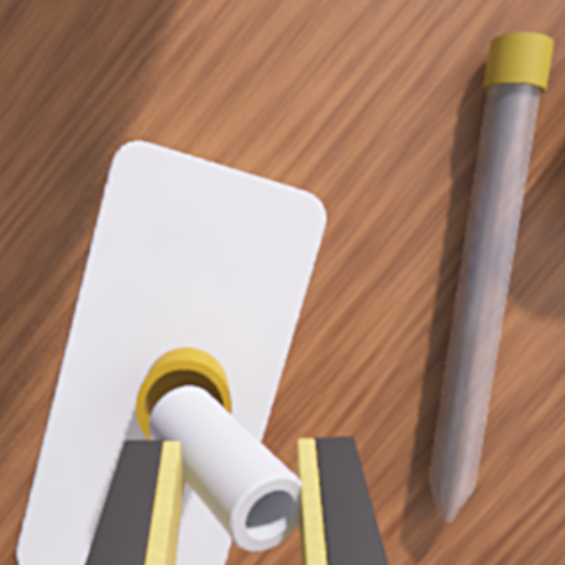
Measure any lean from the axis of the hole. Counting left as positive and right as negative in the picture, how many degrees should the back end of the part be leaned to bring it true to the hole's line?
25°

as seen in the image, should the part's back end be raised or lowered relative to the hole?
it should be raised.

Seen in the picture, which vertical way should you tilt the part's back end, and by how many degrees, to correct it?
Up, 15°
